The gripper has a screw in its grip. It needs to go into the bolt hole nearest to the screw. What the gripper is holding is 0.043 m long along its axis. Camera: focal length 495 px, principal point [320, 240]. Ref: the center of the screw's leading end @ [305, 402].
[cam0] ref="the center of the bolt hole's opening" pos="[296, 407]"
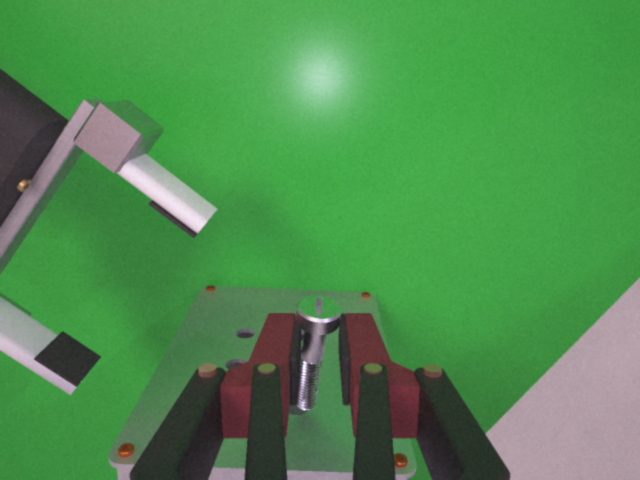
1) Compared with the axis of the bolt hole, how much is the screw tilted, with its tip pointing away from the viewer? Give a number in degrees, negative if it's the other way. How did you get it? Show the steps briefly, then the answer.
Tip at [305, 402]
30 mm back along its center line: [314, 338]
If it were straight, that would be at [308, 331]
The difference has a component of 6.3 px toward the viewer
At about 1.42 px/mm, that's 6.3 / 1.42 = 4.4 mm
Its back end leans asin(4.4 / 30) = 8° that way, so its tip points away from the viewer
So: 8

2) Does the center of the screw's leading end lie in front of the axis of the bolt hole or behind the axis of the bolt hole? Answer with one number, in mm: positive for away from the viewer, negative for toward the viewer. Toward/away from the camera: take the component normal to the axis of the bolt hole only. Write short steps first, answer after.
Tip at [305, 402], bolt hole at [296, 407]
Gap along the axis ≈ 4.0 mm
Pushed straight in, it lands at [304, 411]
Its miss has a component of 4.4 px toward the viewer
Scale that way ≈ 1.7 px/mm
Offset = 4.4 / 1.7 = 2.6 mm
So: -2.6

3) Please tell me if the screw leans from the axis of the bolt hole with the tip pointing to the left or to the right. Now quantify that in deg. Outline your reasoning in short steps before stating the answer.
Tip at [305, 402]
30 mm back along its center line: [314, 338]
If it were straight, that would be at [308, 331]
The difference has a component of 6.3 px to the right
At about 2.87 px/mm, that's 6.3 / 2.87 = 2.2 mm
Its back end leans asin(2.2 / 30) = 4° that way, so its tip points to the left
So: 4 deg left

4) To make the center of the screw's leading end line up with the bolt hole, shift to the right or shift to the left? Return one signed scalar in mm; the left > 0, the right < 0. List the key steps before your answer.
Tip at [305, 402], bolt hole at [296, 407]
Gap along the axis ≈ 4.0 mm
Pushed straight in, it lands at [304, 411]
Its miss has a component of 8.6 px to the right
Scale that way ≈ 2.66 px/mm
Offset = 8.6 / 2.66 = 3.2 mm
So: 3.2
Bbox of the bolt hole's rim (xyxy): [284, 399, 308, 415]
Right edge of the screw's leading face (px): [315, 403]
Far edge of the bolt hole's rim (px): [296, 399]
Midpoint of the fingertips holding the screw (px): [320, 332]
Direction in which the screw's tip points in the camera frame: [-0.12, 0.89, 0.45]
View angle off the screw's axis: 45 deg
